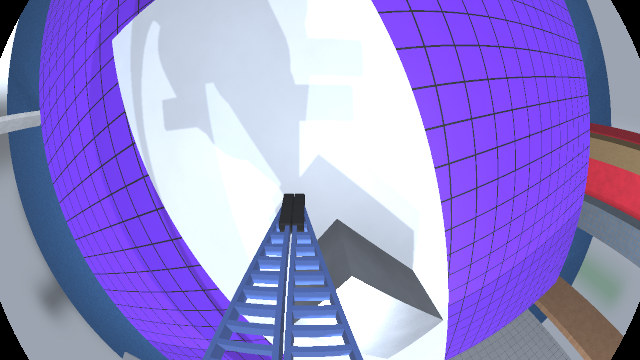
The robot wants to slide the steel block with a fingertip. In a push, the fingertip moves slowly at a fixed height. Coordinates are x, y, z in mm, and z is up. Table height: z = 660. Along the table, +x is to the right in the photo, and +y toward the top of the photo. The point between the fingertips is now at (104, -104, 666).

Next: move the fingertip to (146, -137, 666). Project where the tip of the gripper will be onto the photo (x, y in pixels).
(352, 238)

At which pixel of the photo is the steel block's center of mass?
(365, 296)

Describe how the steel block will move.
It slides, and turns clockwise by about 20° (seen from above).

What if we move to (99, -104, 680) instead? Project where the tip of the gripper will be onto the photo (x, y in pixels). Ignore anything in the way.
(284, 206)

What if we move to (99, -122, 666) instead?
(288, 222)

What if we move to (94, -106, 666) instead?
(279, 201)
